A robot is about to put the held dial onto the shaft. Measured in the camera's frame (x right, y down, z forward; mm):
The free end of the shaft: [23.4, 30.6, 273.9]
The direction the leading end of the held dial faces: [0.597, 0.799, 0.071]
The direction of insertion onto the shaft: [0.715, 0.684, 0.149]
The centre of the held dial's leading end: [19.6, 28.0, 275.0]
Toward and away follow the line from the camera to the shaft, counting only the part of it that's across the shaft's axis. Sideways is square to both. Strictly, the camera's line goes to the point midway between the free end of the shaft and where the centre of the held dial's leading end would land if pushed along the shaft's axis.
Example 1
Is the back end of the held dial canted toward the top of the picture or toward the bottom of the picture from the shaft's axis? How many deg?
up, 10°

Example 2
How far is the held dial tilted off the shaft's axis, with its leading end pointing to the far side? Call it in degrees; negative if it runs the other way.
-4

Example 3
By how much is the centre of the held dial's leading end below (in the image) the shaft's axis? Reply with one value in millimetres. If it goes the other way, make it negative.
+1

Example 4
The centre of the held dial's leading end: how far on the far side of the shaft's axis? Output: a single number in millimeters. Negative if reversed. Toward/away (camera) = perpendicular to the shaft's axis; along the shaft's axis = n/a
+2
